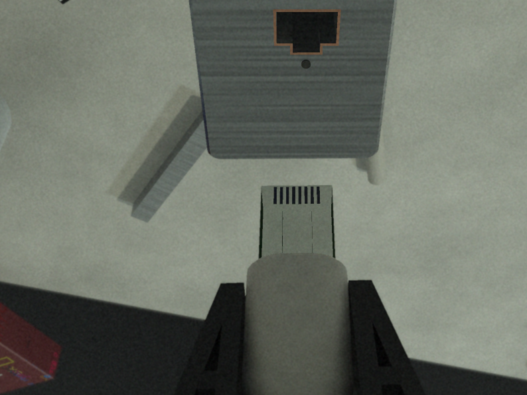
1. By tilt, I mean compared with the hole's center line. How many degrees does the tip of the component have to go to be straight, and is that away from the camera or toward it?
6°, away from the camera
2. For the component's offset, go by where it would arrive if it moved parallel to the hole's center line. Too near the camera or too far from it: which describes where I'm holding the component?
Too far from it.
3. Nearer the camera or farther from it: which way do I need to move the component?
Nearer the camera.
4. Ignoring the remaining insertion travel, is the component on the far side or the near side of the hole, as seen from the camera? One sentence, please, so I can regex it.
It is on the far side.
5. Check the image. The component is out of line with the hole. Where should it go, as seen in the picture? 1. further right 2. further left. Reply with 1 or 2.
1
